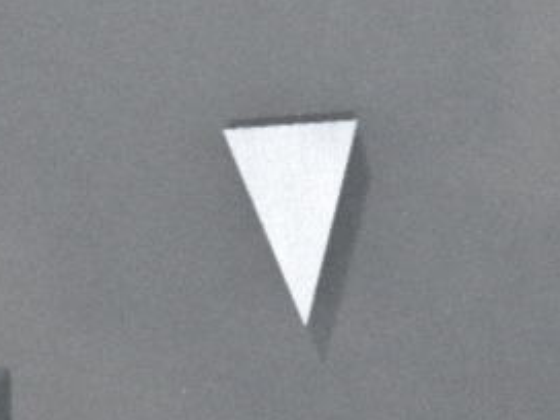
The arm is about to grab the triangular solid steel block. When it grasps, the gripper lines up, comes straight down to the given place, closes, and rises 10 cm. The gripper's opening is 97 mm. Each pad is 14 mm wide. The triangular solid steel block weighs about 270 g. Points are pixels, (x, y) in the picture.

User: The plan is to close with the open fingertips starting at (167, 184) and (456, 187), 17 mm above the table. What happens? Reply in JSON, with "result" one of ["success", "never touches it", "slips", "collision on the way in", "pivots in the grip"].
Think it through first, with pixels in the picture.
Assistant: Way in: clear.
The fingers overlap it by 8 mm from their tips.
Width at the pads: 33 mm
Once gripped, the pads press on it about 20° from head-on.
Weight: about 270 g
Center of mass: (296, 185), 1 mm horizontally from the middle of where it's gripped
The pads can hold that.
Answer: {"result": "success"}
